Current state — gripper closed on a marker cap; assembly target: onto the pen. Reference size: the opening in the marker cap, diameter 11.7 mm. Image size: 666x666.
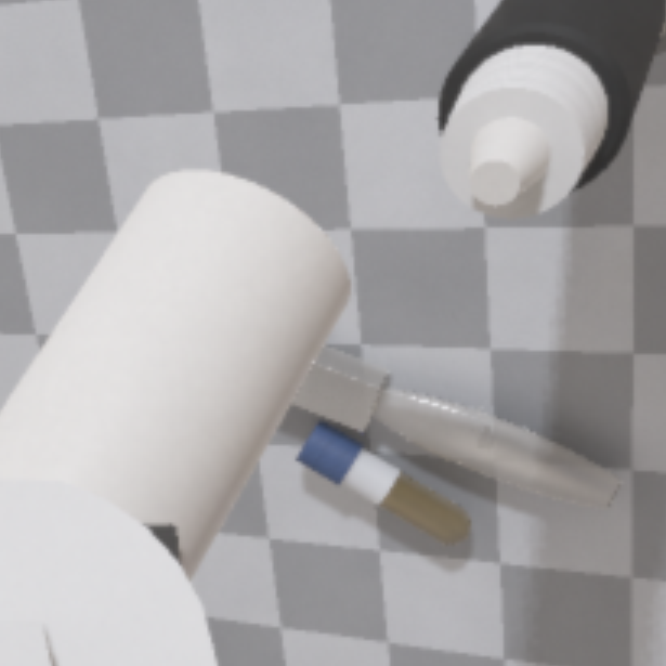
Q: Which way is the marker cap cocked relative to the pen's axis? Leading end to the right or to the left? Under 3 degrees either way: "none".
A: right

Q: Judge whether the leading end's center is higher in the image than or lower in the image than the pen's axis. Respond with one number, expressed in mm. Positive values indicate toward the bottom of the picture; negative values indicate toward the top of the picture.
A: 3.0

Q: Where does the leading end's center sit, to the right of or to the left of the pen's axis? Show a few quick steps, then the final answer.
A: Leading end at [245, 248], pen at [494, 183]
Gap along the axis ≈ 11.2 mm
Pushed straight on, it lands at [295, 188]
Its miss has a component of 195.3 px to the left
Scale that way ≈ 14.81 px/mm
Offset = 195.3 / 14.81 = 13.2 mm
Answer: left

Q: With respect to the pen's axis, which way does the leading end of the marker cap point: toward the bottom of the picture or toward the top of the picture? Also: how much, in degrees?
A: up, 29 degrees

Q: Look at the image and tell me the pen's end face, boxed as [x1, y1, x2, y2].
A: [469, 160, 520, 205]

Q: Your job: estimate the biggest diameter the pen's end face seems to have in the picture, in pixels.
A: 50 px

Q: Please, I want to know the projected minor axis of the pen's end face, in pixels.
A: 45 px

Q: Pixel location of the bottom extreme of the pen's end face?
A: [490, 205]

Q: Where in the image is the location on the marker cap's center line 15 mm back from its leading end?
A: [133, 430]

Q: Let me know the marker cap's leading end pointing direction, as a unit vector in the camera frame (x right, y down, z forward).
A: [0.52, -0.78, 0.35]

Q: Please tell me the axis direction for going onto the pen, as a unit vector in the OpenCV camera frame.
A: [0.47, -0.46, 0.75]

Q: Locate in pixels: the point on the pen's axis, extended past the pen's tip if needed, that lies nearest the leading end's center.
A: [460, 247]
